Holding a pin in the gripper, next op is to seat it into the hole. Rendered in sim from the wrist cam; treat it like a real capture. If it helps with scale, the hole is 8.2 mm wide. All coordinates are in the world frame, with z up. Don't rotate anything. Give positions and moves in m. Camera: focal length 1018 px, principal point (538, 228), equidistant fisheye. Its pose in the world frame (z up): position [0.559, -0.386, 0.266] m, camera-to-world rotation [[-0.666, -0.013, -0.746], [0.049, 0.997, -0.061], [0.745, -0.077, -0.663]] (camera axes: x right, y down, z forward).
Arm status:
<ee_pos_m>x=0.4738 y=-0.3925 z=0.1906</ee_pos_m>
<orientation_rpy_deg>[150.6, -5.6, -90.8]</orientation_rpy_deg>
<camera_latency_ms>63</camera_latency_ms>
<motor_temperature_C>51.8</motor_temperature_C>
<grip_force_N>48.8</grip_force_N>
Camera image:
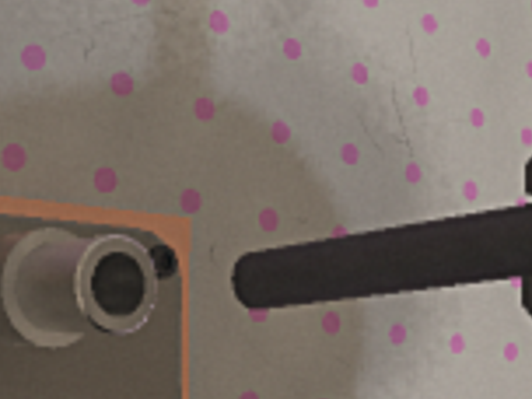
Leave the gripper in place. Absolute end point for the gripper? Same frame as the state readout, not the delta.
x=0.4738 y=-0.3925 z=0.1906
